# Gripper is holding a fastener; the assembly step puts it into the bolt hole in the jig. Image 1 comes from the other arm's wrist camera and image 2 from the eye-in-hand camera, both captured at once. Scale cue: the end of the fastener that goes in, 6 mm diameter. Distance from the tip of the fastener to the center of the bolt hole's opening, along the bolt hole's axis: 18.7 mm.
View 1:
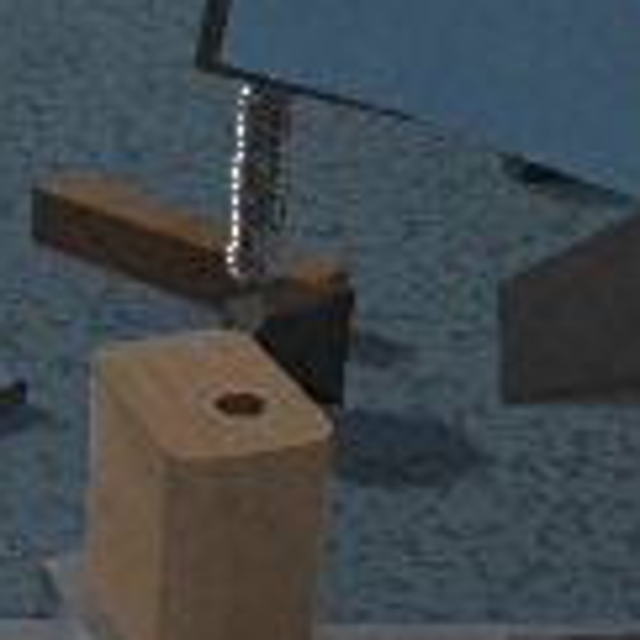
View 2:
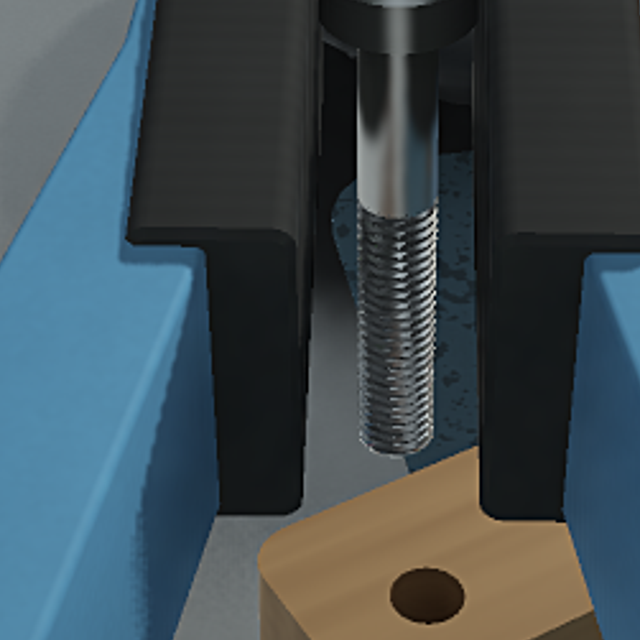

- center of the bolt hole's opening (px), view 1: [241, 405]
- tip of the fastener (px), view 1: [255, 271]
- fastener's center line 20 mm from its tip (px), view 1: [267, 100]
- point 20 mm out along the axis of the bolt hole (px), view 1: [252, 249]
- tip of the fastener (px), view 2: [395, 433]
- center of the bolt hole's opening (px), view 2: [427, 595]
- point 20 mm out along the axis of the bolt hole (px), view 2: [432, 414]
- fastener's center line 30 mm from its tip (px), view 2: [397, 122]
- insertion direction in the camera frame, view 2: [0.00, 0.84, 0.54]
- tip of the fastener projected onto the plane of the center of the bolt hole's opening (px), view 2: [393, 601]
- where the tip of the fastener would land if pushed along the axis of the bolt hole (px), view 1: [244, 417]
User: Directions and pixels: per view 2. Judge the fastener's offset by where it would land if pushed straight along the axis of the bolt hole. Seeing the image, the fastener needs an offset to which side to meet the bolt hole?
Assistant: The right
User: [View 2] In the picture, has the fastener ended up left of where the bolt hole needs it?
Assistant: Yes
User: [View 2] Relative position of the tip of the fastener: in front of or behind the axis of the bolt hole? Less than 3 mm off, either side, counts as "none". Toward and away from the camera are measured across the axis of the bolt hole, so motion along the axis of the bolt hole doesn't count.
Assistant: none
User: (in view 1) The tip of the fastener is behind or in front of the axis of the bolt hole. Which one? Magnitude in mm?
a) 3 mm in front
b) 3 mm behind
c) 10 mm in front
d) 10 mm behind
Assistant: a
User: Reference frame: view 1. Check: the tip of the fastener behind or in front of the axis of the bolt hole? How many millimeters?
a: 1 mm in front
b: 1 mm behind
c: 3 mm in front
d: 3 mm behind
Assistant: c
